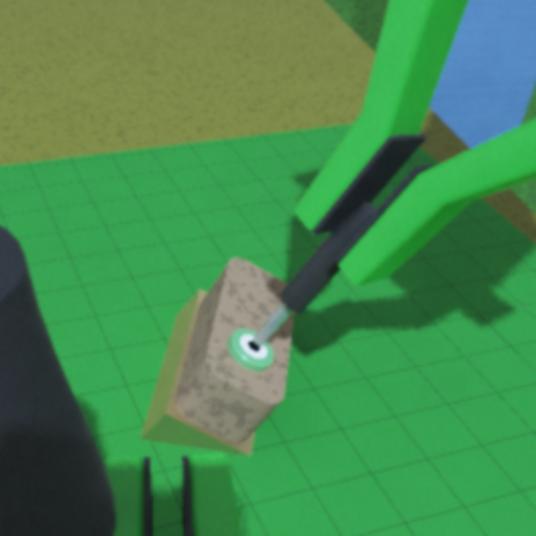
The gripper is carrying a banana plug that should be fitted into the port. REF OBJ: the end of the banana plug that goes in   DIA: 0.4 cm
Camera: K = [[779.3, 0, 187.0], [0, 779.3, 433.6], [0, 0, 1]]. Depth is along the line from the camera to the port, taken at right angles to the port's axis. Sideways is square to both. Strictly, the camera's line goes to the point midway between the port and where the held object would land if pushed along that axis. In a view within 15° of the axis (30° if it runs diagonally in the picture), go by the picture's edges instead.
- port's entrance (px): (253, 346)
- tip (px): (257, 341)
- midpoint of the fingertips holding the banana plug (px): (341, 243)
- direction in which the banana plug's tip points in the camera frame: [-0.48, 0.54, 0.69]
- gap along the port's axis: 2.3 mm
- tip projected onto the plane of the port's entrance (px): (253, 346)
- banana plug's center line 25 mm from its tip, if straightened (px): (304, 281)

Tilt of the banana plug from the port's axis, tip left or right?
left

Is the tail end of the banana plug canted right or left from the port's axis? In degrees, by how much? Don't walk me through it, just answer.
2 degrees right

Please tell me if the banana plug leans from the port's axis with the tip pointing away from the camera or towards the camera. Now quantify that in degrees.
1 degree away

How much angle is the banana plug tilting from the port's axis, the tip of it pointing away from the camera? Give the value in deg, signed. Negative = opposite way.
1
